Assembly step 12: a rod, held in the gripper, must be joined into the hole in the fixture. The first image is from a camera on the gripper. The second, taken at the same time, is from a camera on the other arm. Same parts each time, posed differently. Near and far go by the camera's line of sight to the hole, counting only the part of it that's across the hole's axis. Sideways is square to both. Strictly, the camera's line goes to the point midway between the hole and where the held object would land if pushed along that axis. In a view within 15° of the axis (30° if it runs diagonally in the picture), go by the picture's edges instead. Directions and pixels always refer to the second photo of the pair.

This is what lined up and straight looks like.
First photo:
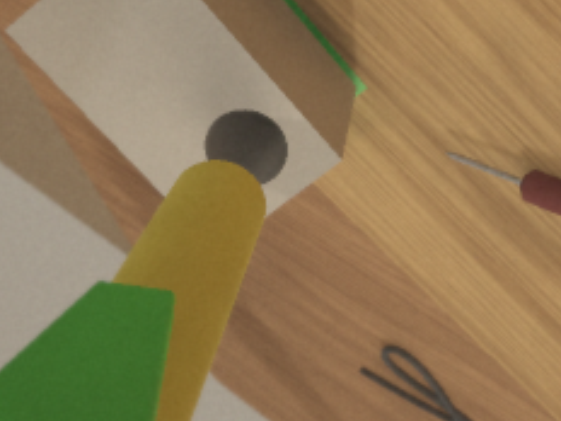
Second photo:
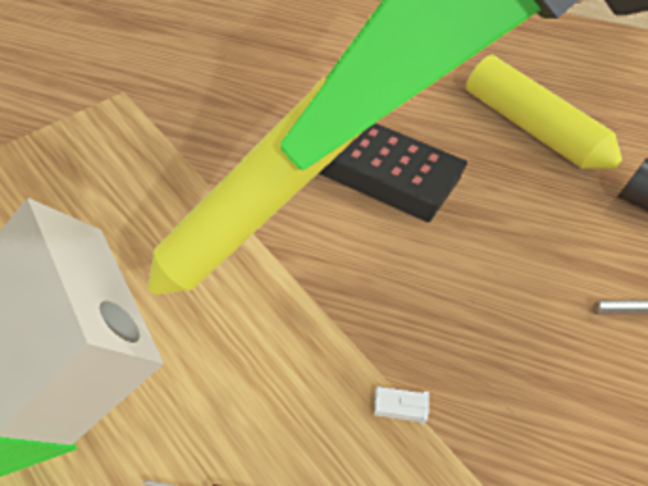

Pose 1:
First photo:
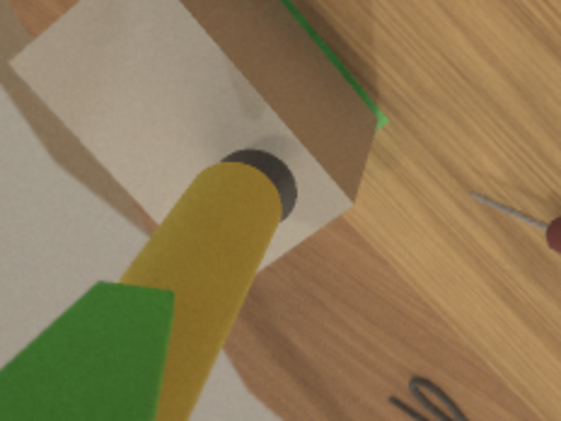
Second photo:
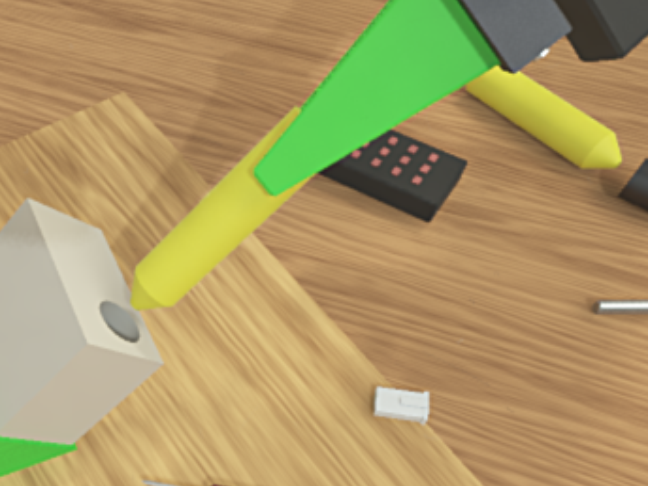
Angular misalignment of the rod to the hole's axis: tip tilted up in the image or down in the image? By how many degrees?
0 degrees

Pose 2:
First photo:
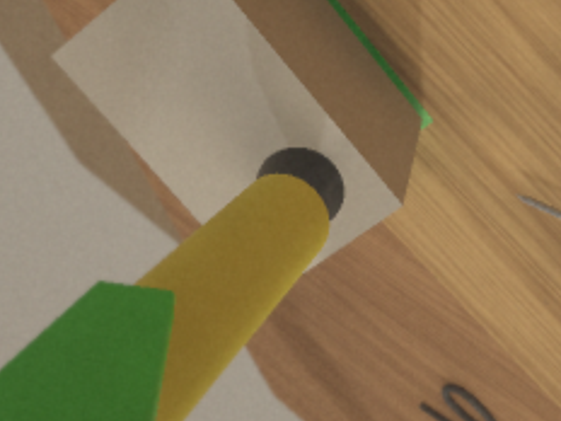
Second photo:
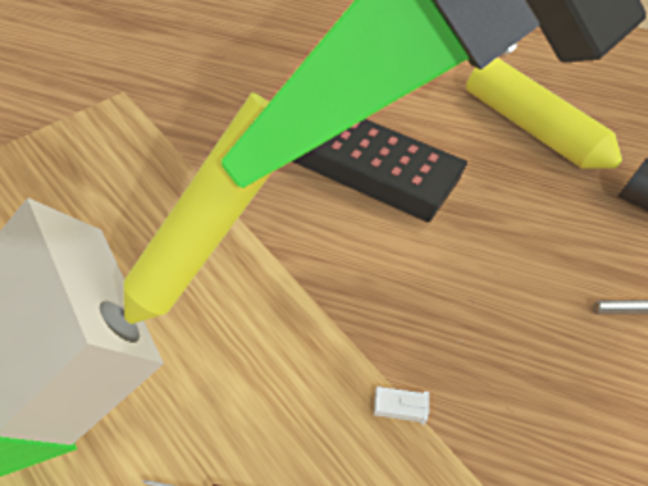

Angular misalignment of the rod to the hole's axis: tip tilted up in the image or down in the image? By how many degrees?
down, 10 degrees

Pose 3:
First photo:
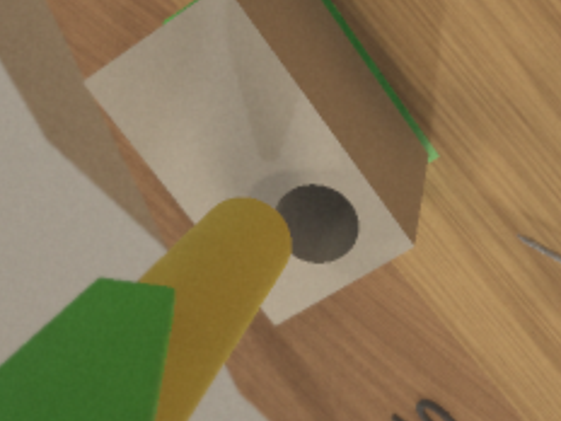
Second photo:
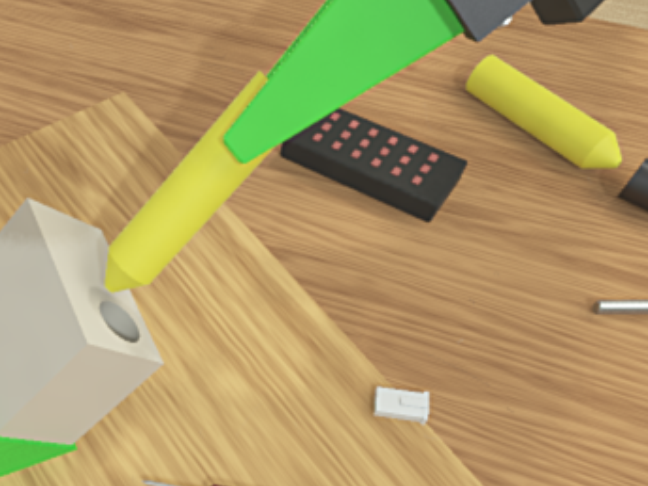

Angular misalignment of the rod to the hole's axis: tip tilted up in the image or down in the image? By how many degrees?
down, 3 degrees

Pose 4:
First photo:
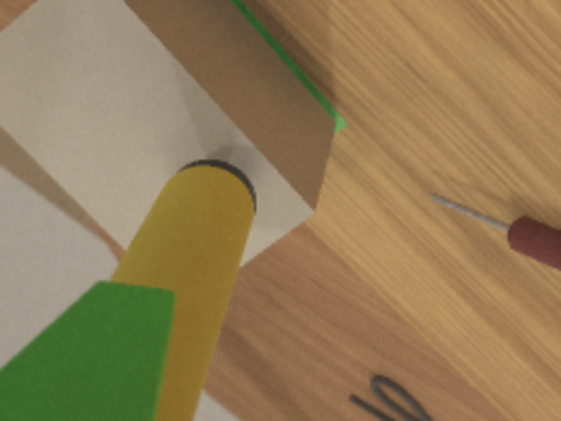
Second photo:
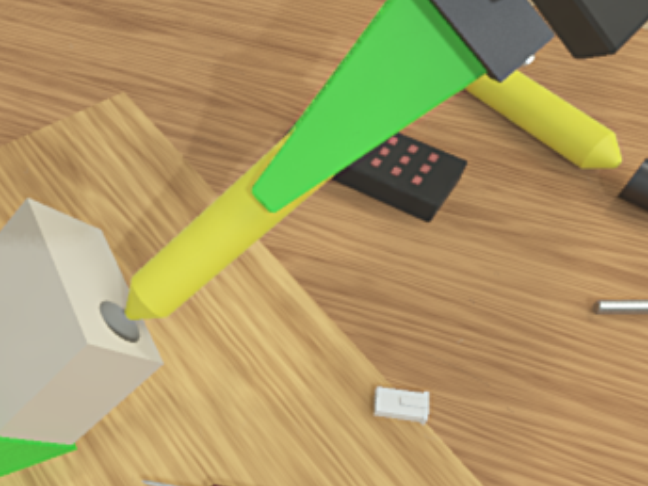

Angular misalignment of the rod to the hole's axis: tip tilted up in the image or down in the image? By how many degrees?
up, 2 degrees
